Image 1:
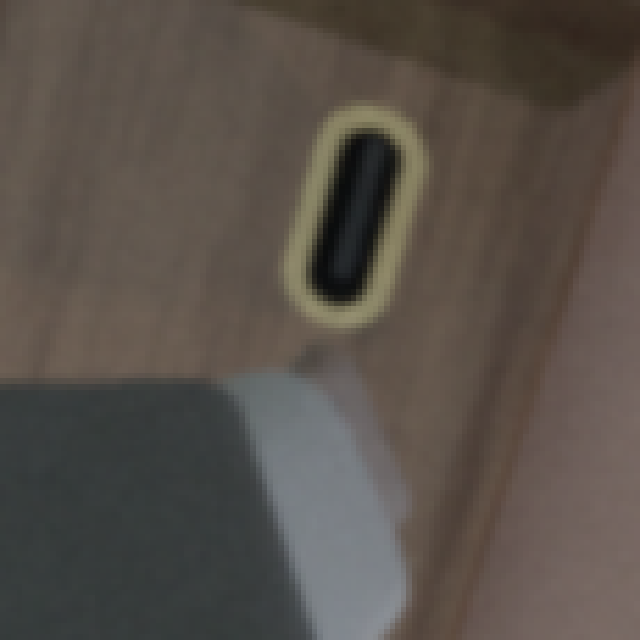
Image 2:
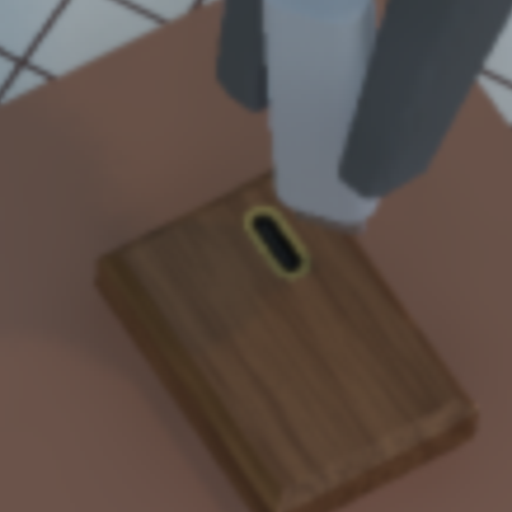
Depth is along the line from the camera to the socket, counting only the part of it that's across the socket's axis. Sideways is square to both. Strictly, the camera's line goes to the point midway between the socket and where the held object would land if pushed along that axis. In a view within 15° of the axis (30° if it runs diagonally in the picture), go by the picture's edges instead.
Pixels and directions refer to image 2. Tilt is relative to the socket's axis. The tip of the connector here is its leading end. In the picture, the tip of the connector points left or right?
right

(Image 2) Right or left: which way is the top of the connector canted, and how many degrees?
Left, 6 degrees

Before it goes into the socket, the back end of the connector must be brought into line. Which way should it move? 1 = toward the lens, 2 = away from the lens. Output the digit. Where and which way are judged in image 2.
2

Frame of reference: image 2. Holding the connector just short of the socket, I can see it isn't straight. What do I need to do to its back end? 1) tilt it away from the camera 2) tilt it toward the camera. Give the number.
1

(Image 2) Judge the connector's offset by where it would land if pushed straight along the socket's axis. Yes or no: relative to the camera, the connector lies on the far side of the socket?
No

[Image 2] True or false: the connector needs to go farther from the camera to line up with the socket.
True

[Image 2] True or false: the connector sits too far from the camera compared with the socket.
False

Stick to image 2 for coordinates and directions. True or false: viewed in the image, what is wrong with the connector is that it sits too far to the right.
True

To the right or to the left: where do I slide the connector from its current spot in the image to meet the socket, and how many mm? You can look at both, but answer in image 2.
To the left, 6 mm

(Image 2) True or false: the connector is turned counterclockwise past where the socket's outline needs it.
True

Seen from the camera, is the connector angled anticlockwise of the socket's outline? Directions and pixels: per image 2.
Yes

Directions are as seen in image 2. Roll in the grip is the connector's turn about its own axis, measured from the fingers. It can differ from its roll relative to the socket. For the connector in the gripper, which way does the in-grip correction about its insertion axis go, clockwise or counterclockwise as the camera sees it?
clockwise

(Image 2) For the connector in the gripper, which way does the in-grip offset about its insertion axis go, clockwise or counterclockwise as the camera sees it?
counterclockwise

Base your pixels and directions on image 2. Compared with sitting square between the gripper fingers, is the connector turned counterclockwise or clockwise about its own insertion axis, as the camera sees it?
Counterclockwise
